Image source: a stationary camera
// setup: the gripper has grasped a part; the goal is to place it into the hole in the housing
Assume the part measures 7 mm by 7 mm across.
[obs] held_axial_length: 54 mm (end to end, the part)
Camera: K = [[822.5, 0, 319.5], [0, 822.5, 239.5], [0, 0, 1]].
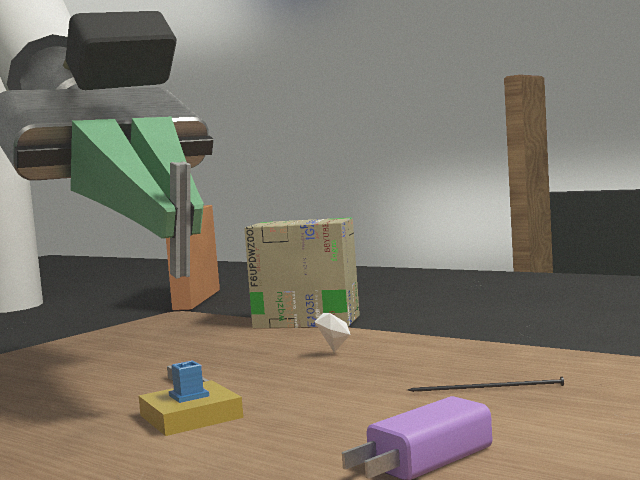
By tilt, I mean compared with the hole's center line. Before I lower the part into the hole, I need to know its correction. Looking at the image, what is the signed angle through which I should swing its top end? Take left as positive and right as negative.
5°
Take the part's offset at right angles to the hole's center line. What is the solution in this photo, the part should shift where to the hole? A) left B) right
A
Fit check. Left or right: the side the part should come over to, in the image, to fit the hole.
Left
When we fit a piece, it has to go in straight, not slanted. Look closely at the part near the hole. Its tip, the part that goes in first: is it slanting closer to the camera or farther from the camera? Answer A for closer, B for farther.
B
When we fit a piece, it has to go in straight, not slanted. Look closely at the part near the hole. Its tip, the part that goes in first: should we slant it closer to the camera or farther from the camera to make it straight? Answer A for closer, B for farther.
A
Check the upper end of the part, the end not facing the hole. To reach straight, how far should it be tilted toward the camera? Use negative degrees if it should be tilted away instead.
-11°
